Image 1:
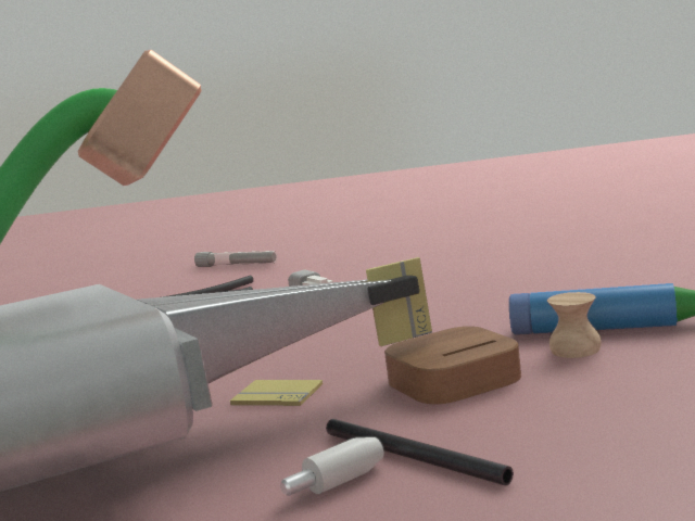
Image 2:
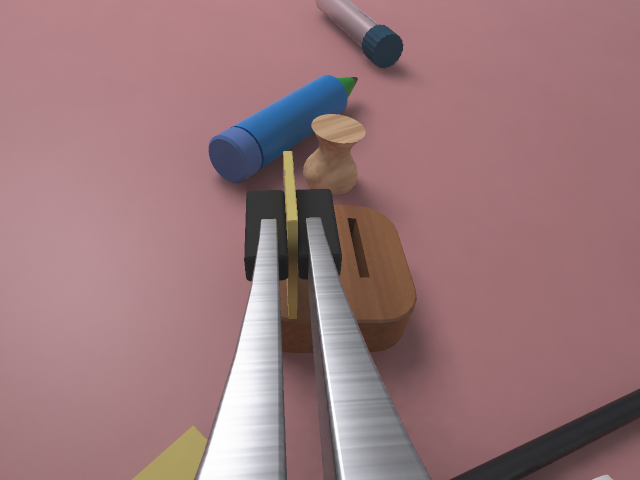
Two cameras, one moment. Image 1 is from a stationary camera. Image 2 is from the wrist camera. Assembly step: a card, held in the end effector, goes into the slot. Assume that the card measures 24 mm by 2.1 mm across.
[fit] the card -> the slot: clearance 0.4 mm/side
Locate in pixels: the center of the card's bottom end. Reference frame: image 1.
(406, 339)
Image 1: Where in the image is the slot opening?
(469, 348)
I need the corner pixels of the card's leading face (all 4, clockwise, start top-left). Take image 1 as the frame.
(379, 346), (430, 332), (432, 332), (381, 346)
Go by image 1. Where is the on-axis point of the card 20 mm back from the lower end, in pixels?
(397, 292)
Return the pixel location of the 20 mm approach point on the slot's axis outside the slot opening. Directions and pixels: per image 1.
(464, 299)
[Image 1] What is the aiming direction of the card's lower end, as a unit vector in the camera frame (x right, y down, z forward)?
[0.17, 0.98, 0.13]
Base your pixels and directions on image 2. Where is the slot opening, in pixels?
(357, 246)
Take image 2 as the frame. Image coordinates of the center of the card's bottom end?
(290, 281)
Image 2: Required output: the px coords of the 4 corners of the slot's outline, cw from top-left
(347, 218), (356, 218), (369, 277), (359, 277)
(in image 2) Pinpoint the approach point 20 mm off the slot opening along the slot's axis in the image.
(371, 192)
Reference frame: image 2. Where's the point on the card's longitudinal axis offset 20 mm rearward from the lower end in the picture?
(290, 224)
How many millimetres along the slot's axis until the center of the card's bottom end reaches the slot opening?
3.2 mm
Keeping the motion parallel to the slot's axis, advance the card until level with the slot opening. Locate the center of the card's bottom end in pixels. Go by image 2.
(289, 289)
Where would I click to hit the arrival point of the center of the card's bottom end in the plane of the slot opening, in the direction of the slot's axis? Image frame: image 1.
(406, 346)
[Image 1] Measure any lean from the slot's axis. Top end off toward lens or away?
away
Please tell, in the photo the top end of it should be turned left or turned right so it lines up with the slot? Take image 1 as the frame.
right
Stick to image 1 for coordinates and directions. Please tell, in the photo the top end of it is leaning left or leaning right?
left
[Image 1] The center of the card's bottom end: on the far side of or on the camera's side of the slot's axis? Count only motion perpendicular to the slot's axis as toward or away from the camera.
Far side
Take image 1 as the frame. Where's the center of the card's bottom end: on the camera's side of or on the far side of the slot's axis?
Far side
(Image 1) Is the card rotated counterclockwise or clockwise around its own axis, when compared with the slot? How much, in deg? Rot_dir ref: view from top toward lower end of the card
1° clockwise
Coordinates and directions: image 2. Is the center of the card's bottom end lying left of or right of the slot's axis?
Left
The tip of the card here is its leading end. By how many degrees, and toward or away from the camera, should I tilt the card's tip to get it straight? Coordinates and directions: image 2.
2 degrees, toward the camera.
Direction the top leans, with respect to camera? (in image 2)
Toward the camera.
